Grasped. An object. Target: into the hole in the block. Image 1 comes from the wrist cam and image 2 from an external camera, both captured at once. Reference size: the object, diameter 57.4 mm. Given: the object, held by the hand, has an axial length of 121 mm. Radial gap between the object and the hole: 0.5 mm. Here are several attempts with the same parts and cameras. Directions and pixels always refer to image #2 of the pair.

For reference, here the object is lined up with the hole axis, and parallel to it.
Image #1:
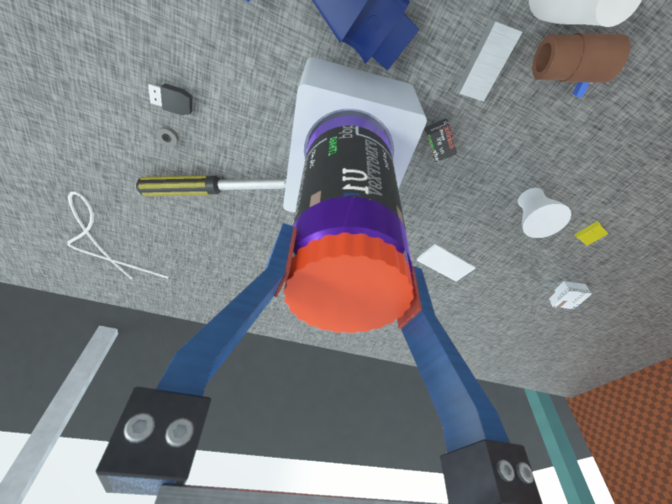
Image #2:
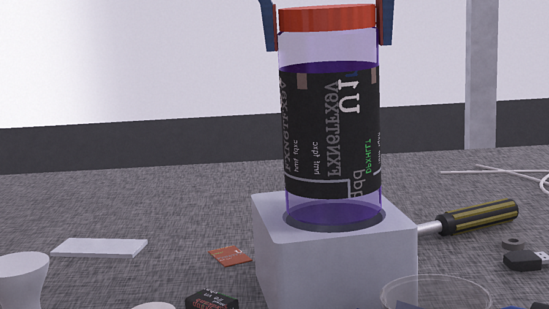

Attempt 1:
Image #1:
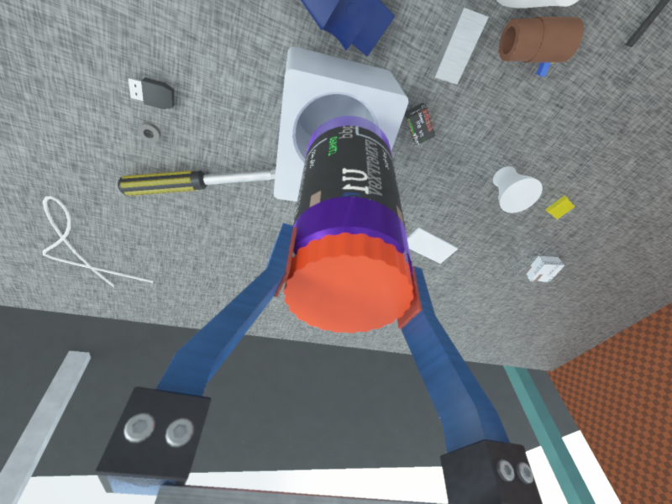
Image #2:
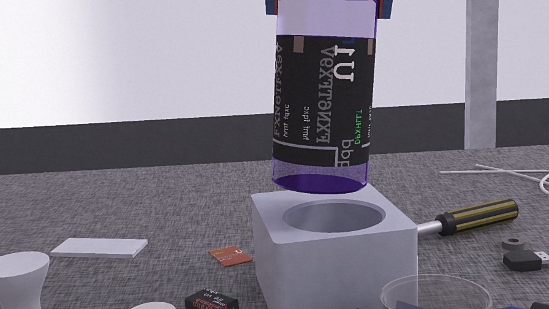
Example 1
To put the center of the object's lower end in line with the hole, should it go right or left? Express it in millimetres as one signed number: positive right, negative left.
8
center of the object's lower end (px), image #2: [318, 183]
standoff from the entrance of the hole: 20 mm

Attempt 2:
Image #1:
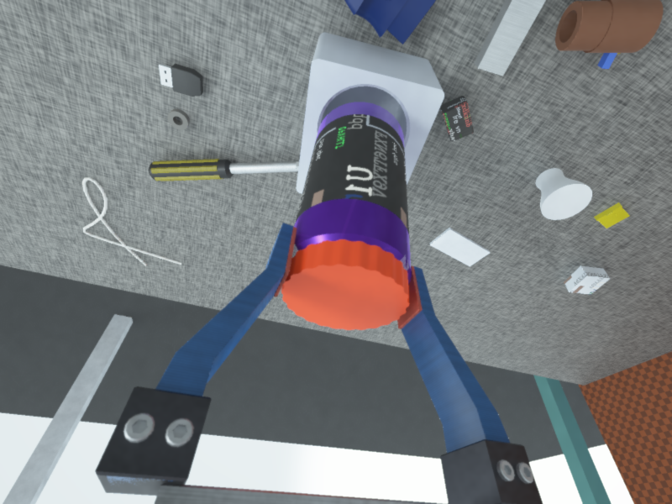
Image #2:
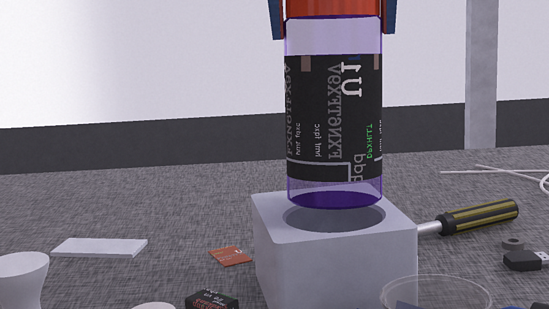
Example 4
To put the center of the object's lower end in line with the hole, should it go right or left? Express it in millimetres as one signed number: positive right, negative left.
-1
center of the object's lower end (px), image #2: [334, 199]
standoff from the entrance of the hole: 8 mm
